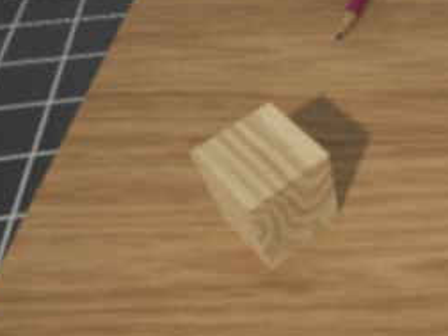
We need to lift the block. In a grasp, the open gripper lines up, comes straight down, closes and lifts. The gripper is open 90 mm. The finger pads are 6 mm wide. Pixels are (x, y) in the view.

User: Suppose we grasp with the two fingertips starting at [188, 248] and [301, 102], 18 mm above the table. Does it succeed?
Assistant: No
